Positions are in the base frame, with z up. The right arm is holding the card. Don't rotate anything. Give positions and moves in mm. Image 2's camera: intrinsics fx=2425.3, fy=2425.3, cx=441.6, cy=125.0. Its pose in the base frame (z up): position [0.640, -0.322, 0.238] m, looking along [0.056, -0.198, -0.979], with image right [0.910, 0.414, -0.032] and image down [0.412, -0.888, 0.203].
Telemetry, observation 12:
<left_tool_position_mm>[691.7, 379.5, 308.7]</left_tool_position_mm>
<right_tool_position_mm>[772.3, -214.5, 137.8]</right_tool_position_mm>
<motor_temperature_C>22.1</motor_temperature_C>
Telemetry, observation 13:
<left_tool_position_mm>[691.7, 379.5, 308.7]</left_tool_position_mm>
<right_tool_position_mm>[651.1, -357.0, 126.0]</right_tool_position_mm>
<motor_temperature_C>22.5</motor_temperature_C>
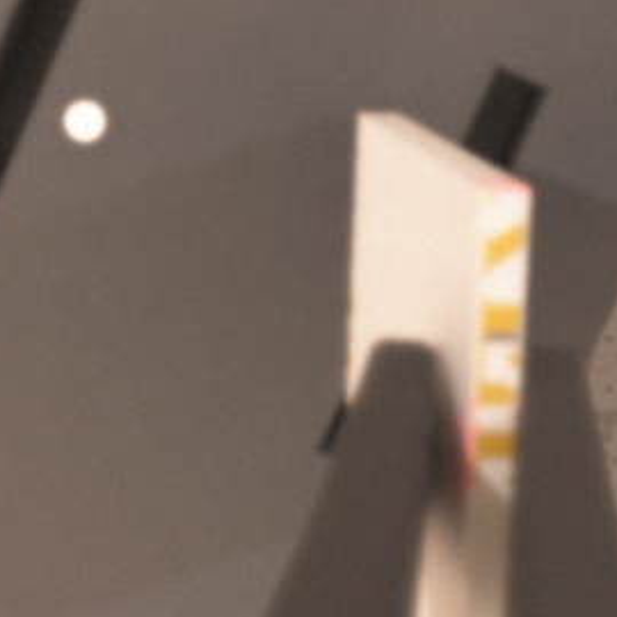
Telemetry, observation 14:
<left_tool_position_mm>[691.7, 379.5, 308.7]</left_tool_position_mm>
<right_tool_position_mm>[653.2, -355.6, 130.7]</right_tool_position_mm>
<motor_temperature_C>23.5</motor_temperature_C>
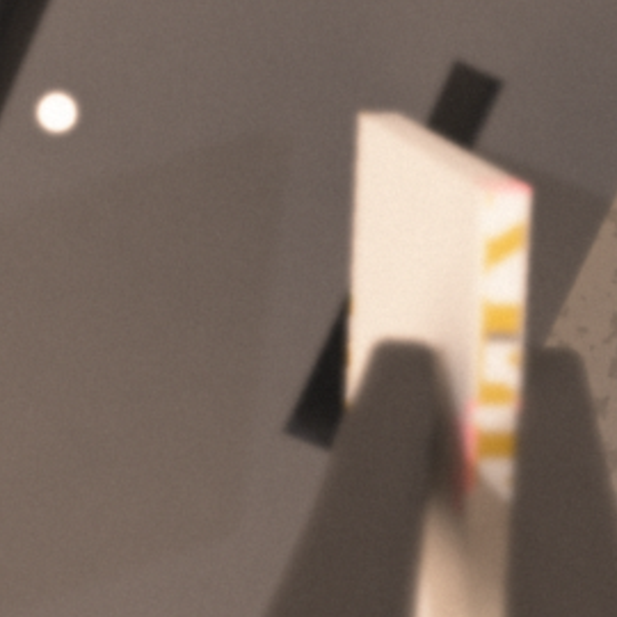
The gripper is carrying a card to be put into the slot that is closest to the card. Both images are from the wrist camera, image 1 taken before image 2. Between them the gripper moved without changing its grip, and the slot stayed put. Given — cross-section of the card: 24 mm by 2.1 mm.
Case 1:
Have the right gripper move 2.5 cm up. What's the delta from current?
[0.0, 0.0, 25.0]

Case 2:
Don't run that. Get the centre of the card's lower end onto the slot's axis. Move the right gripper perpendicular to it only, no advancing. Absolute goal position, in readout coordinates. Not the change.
[653.3, -353.6, 130.7]

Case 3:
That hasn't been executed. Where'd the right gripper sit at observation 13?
[651.1, -357.0, 126.0]
